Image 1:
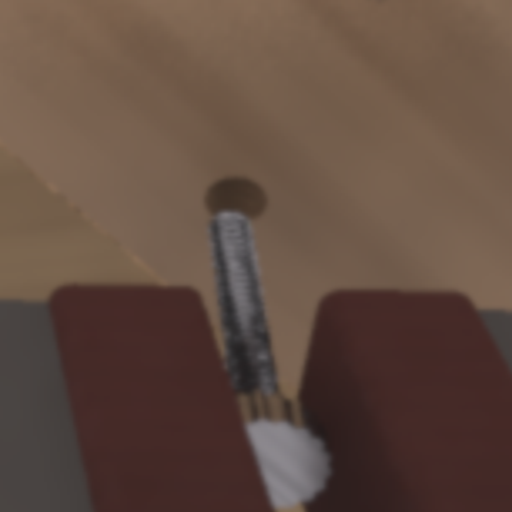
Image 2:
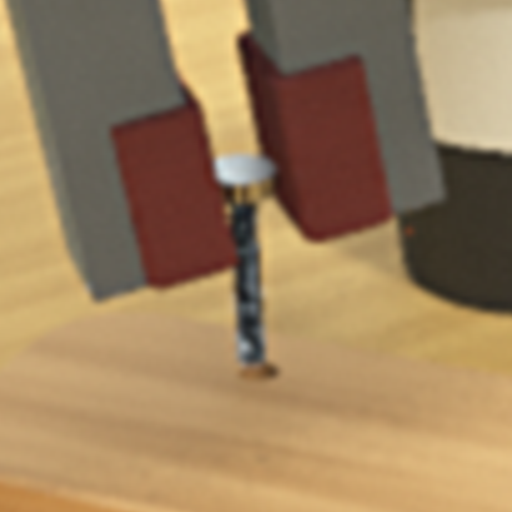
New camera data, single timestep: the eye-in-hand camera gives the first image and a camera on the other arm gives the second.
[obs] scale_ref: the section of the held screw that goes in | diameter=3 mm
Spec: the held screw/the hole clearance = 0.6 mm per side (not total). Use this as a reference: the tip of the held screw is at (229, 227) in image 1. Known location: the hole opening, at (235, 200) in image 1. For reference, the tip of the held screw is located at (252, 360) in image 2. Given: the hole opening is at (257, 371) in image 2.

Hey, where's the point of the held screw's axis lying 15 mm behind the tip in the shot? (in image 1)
(254, 386)
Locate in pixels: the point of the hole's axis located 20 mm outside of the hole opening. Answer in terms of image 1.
(261, 425)
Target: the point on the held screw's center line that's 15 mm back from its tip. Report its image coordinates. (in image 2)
(244, 225)
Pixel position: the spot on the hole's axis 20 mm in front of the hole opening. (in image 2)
(250, 187)
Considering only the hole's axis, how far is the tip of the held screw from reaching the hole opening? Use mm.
0.2 mm
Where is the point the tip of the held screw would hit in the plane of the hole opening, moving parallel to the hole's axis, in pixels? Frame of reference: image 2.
(252, 361)
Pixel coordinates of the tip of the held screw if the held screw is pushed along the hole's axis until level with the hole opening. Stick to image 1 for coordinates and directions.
(229, 224)
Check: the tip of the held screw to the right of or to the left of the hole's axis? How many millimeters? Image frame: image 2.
left, 0.5 mm
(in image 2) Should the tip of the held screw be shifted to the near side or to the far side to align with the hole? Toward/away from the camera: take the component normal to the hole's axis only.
near side
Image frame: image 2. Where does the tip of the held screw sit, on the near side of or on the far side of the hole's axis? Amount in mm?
far side, 2.2 mm
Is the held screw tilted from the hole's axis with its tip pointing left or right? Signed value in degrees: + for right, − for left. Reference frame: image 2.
1
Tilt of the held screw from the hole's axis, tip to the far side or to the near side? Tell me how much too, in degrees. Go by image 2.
far side, 2 degrees
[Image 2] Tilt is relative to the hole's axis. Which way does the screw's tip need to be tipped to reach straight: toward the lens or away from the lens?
Toward the lens, by 2°.
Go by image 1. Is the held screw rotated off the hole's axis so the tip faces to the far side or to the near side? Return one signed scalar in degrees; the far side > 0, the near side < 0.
1
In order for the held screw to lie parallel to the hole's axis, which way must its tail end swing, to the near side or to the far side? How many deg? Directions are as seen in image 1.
far side, 1 degree
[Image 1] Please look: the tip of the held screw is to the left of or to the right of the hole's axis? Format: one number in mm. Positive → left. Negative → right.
0.6
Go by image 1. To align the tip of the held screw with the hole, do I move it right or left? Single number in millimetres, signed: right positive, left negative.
0.6
